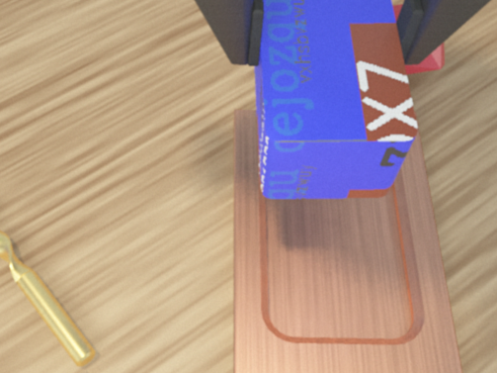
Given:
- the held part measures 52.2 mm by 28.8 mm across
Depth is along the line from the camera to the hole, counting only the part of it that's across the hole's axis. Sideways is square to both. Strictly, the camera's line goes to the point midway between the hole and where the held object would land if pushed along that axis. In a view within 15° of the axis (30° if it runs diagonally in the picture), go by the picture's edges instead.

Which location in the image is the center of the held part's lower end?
[315, 103]

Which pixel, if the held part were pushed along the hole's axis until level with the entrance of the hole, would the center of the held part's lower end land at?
[302, 158]

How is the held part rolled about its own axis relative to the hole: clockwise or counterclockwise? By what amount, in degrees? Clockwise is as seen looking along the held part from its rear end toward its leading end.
1° counterclockwise

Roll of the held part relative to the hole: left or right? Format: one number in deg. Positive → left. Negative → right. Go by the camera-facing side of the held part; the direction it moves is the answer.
-1

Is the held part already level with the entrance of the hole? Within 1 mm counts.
no

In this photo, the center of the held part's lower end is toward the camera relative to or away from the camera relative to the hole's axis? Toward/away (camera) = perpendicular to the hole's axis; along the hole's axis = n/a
away

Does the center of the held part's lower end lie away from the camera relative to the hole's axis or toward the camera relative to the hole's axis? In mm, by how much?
17 mm away

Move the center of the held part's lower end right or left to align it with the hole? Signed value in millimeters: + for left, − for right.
-14

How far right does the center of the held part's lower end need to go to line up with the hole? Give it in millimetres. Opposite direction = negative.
14

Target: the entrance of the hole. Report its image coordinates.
[334, 223]

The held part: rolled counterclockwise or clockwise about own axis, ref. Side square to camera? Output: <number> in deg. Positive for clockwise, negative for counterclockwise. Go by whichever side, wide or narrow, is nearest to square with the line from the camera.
-14

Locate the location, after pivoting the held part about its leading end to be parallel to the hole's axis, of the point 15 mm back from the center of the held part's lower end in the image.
[325, 61]

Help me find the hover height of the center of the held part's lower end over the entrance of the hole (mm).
25

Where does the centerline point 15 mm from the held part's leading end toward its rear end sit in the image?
[324, 61]

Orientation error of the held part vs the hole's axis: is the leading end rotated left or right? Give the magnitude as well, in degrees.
1° right
